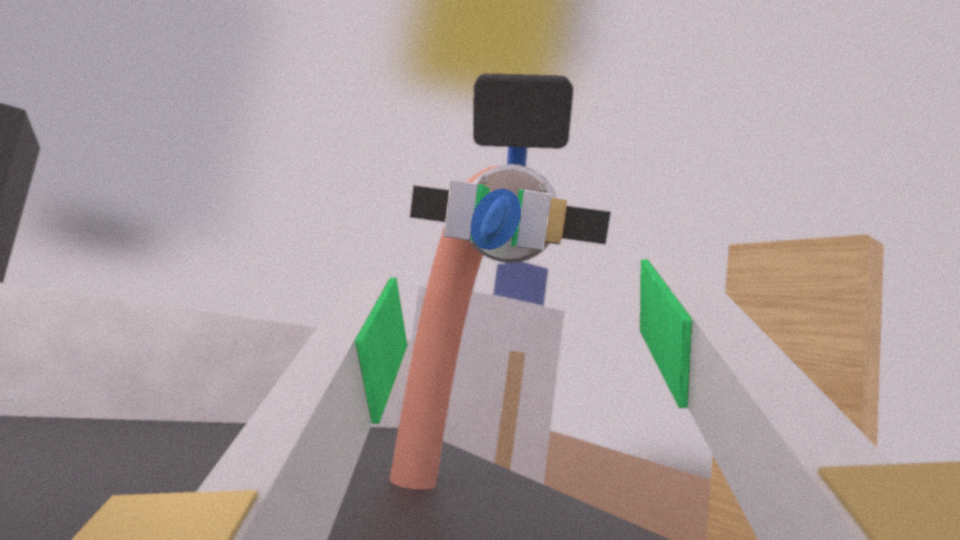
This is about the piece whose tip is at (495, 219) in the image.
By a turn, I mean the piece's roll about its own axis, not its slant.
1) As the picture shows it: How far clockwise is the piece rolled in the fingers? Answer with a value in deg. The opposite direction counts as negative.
+19
